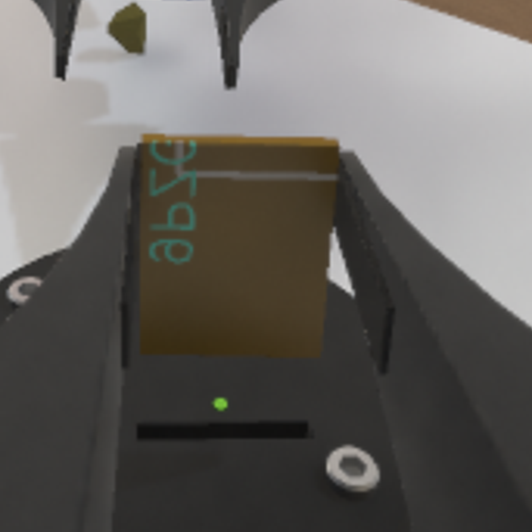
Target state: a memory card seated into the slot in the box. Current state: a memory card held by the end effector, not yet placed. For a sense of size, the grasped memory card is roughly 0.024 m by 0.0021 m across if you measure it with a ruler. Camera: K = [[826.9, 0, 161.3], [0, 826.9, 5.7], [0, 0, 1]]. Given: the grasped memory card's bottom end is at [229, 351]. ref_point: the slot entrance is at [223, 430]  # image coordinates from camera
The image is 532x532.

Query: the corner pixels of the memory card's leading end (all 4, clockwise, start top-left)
[140, 343], [318, 348], [320, 359], [140, 355]

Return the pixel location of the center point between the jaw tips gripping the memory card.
[234, 171]

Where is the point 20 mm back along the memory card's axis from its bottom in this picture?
[235, 223]

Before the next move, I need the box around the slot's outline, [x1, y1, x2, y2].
[136, 421, 311, 439]

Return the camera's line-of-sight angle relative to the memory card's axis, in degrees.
48

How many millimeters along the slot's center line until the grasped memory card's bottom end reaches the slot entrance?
15 mm

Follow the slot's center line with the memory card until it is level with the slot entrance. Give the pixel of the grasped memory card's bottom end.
[225, 435]

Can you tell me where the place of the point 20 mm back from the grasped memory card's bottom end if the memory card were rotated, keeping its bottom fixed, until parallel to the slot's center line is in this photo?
[235, 223]

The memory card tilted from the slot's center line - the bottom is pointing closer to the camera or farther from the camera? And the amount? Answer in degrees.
0°

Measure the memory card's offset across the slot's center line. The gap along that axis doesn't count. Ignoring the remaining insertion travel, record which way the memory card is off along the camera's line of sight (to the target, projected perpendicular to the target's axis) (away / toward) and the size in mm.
Toward, 1 mm

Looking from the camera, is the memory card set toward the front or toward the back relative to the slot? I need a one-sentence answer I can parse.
It is set toward the front.

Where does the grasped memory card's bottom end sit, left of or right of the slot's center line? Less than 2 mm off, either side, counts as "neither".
neither

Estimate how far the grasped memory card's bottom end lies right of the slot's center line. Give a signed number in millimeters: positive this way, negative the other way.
0

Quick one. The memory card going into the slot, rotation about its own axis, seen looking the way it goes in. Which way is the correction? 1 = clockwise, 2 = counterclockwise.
2

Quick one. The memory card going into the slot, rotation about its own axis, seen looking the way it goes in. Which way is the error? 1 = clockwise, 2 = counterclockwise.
1
